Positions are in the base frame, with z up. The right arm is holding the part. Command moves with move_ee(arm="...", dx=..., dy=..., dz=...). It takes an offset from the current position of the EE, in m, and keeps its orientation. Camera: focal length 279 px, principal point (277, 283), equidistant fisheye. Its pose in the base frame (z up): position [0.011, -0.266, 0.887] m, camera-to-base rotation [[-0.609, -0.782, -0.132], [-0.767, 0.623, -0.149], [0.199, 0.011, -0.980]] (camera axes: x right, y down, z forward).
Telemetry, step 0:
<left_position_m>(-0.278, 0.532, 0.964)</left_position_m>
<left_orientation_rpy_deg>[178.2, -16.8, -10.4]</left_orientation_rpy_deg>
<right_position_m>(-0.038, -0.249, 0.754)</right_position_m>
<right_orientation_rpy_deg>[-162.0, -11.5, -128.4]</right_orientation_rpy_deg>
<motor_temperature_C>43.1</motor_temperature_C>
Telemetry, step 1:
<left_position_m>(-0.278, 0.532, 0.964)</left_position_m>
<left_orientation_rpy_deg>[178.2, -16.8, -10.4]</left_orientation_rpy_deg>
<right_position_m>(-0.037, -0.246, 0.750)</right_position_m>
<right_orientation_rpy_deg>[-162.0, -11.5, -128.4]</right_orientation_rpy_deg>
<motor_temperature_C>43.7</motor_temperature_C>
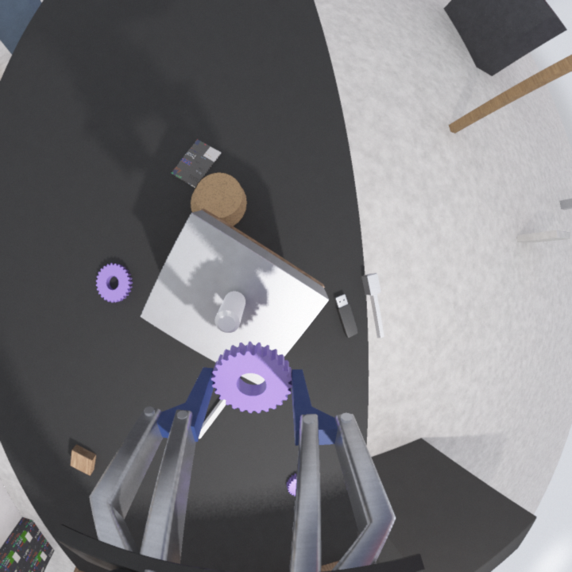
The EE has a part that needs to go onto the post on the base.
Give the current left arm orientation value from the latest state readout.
[178.2, -16.8, -10.4]
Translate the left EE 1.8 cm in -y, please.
move_ee(arm="left", dx=0.000, dy=-0.018, dz=0.000)
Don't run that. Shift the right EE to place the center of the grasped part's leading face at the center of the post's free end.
move_ee(arm="right", dx=0.029, dy=-0.006, dz=-0.004)
